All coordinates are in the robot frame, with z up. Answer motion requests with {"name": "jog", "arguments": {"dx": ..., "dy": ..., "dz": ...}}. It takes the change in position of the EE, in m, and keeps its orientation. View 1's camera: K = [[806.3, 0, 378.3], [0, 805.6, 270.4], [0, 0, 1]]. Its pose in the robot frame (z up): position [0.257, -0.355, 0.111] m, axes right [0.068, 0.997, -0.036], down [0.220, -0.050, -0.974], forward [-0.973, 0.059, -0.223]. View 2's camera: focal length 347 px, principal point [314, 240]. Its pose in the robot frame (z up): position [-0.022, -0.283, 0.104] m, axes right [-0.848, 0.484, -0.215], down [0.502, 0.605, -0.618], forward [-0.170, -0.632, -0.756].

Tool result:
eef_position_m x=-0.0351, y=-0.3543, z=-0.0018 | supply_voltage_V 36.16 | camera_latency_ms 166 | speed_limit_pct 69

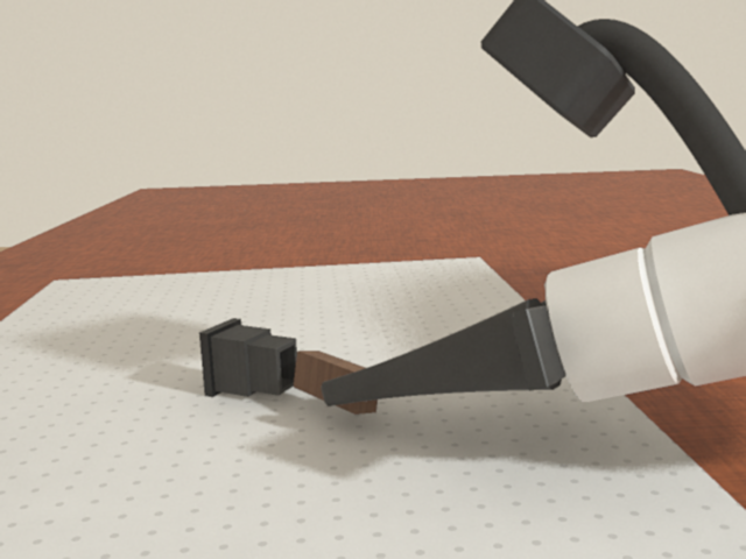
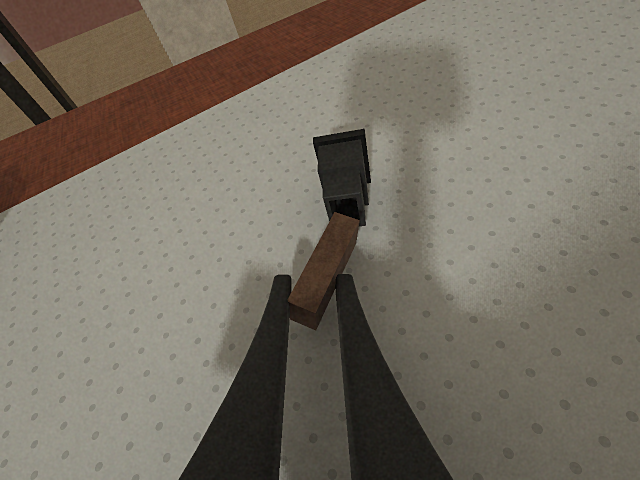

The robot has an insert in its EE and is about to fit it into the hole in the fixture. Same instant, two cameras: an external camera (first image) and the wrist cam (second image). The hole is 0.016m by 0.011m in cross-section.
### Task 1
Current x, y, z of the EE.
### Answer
x=-0.0351, y=-0.3543, z=-0.0018
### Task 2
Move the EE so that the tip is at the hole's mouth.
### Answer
{"name": "jog", "arguments": {"dx": -0.0045, "dy": -0.0074, "dz": -0.0002}}
